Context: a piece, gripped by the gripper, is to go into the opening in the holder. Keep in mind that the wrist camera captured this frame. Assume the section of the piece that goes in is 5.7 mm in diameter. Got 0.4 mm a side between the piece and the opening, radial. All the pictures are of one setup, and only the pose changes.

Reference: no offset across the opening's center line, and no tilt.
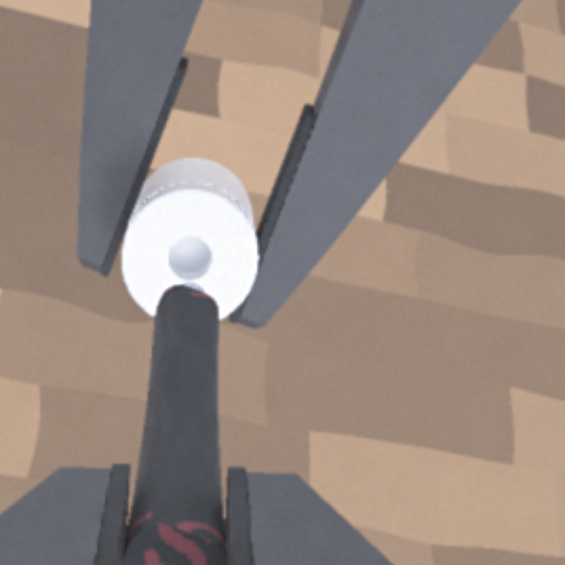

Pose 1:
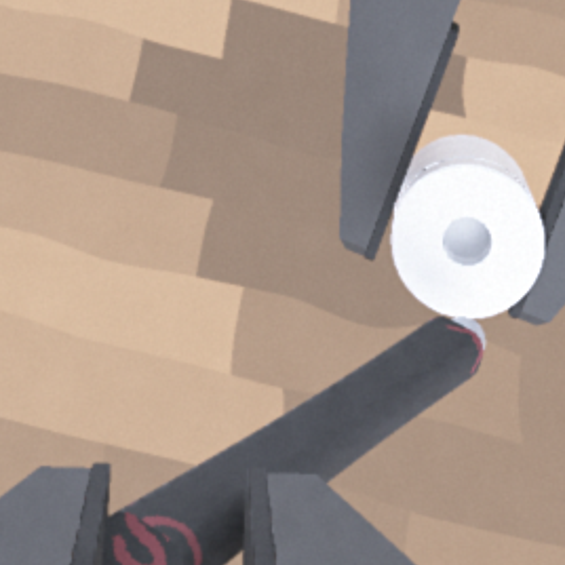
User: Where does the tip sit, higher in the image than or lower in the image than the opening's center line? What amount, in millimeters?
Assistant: lower, 10 mm
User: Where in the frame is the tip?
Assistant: (464, 338)
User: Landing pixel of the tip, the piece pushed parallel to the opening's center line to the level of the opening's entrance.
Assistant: (463, 321)
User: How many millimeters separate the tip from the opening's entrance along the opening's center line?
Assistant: Can't tell exactly when looking along the axis: roughly 0 to 20 mm. A look from the side would settle it.

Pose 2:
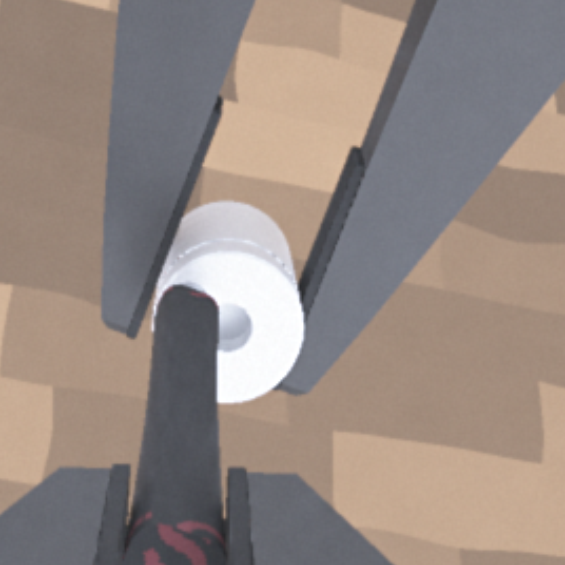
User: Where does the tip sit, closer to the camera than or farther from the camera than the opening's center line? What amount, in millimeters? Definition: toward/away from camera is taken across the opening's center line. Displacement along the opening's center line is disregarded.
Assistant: closer, 4 mm
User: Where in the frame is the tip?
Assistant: (187, 303)
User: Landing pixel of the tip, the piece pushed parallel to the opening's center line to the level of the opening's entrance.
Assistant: (188, 296)
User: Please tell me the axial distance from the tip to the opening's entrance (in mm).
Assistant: 3 mm

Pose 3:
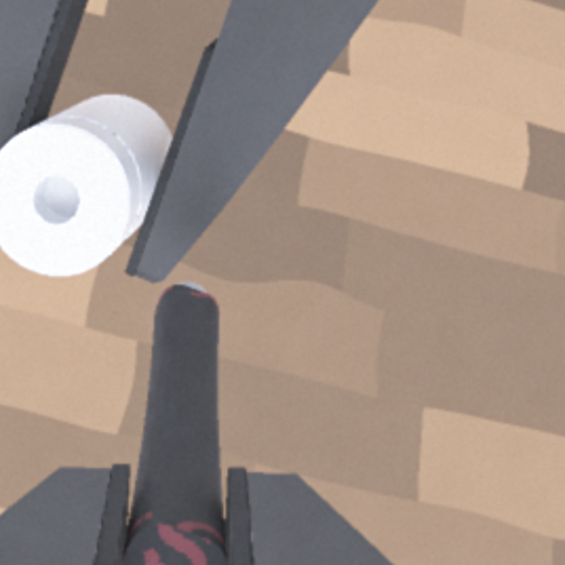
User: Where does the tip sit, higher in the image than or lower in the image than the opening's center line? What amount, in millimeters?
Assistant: lower, 13 mm
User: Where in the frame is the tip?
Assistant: (187, 303)
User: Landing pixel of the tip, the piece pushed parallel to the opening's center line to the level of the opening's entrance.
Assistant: (188, 301)
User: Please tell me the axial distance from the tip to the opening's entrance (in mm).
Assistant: 1 mm

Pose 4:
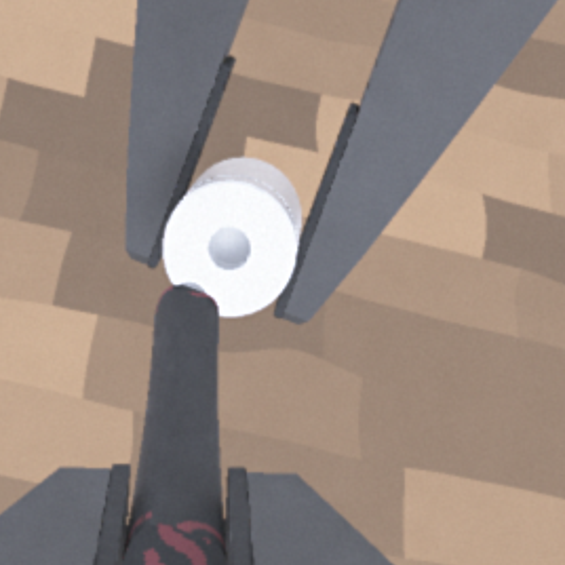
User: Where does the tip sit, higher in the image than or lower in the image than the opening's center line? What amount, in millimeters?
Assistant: lower, 2 mm
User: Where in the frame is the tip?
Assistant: (187, 303)
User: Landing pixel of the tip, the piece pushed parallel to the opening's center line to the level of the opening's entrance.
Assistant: (208, 260)
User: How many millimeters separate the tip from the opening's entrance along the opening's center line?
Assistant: Can't tell exactly when looking along the axis: roughly 18 to 42 mm. A look from the side would settle it.

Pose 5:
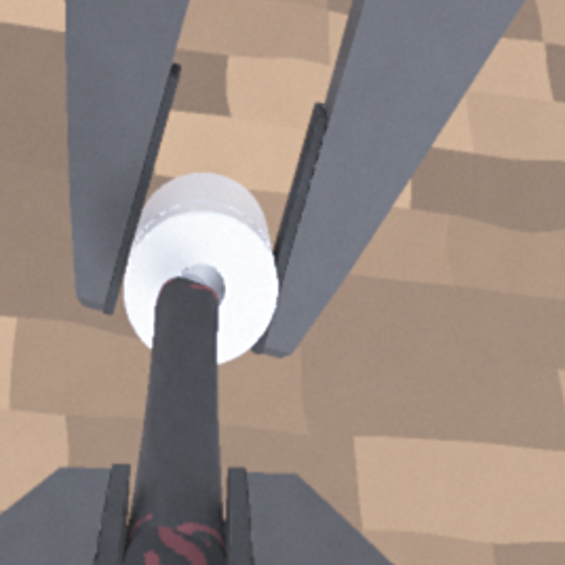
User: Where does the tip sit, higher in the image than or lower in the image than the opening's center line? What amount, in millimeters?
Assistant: lower, 1 mm
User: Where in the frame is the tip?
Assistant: (187, 294)
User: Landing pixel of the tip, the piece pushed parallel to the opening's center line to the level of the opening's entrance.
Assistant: (187, 293)
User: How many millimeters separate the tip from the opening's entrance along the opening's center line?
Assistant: Can't tell exactly when looking along the axis: roughly 0 to 12 mm. A look from the side would settle it.

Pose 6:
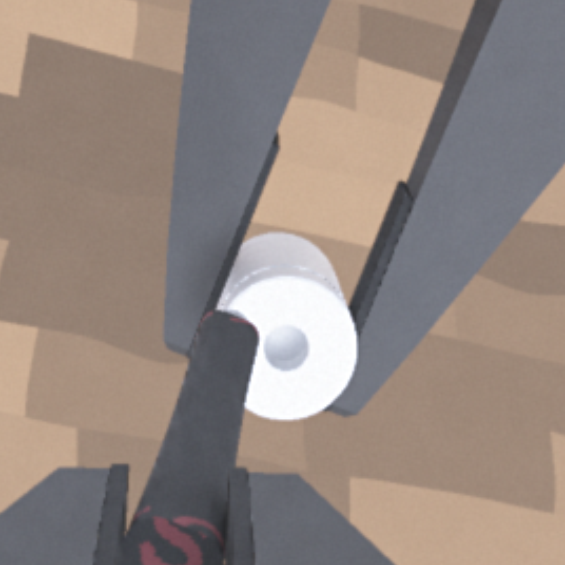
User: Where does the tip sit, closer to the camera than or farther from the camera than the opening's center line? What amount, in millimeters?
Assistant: closer, 8 mm
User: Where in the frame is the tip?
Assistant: (230, 330)
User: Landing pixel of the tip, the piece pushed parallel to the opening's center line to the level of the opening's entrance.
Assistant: (228, 299)
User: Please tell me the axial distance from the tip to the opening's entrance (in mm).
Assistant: 16 mm

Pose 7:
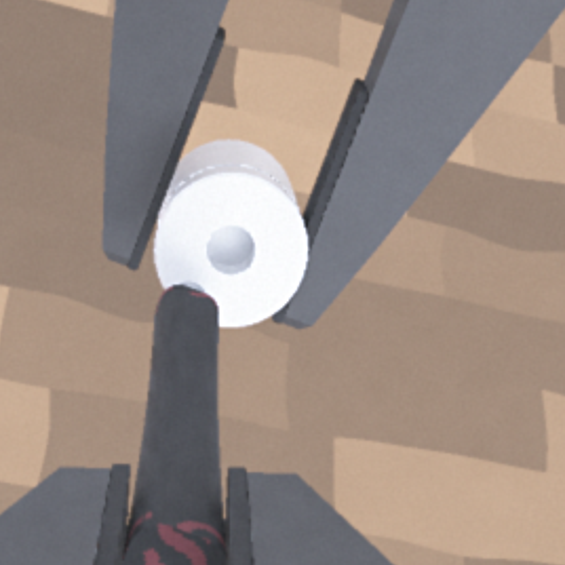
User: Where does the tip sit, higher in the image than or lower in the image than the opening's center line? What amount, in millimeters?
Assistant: lower, 7 mm
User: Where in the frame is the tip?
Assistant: (187, 303)
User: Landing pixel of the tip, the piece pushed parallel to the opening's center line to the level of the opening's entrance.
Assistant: (187, 302)
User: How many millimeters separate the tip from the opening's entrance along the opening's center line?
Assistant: Can't tell exactly when looking along the axis: roughly 0 to 11 mm. A look from the side would settle it.
